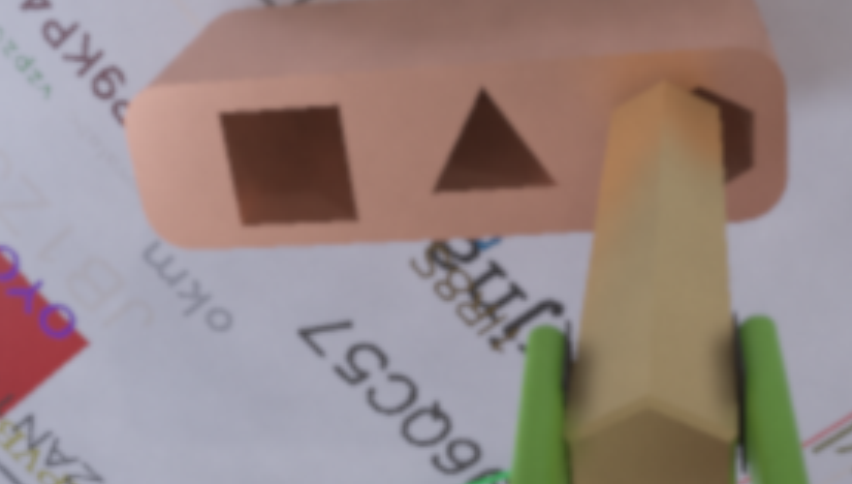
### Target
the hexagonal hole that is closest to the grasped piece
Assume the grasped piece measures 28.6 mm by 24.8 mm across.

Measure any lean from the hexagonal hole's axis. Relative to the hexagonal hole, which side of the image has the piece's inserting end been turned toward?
Right
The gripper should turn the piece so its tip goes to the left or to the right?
So the tip goes to the left.
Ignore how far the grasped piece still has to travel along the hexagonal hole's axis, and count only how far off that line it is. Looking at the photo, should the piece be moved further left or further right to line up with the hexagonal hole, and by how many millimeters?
Further right, 8.0 mm
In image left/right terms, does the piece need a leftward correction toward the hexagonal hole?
No
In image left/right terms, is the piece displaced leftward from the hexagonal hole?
Yes
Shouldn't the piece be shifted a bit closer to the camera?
No
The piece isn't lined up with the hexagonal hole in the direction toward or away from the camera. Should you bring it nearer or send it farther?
Farther
